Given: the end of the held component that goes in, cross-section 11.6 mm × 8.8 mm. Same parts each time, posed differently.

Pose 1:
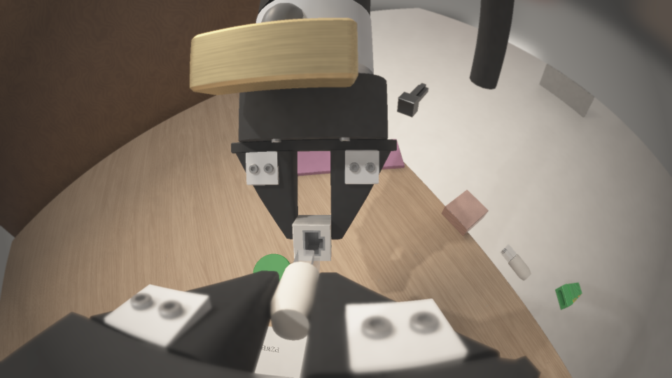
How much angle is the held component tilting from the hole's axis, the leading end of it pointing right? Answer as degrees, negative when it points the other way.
0
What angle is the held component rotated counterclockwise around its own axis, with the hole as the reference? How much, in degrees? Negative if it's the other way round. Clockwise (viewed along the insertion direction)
0
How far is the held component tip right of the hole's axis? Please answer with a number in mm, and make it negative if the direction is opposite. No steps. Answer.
0.0
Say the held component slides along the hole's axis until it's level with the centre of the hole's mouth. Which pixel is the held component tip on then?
[311, 243]

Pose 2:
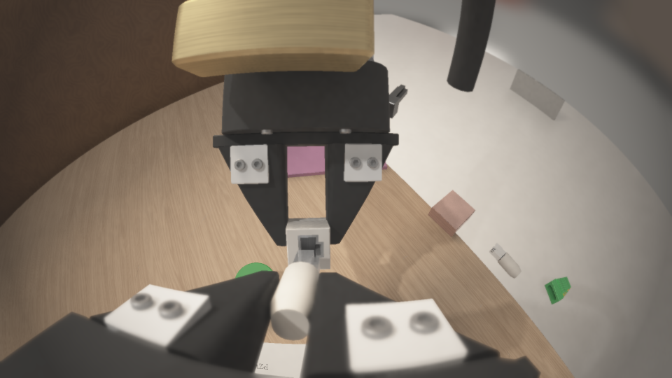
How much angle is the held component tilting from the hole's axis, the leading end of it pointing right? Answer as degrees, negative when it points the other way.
7
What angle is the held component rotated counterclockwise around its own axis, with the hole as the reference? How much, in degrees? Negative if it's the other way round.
1
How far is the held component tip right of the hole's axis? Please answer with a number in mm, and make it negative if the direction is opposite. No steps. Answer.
-1.1
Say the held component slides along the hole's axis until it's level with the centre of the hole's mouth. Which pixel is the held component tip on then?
[306, 255]
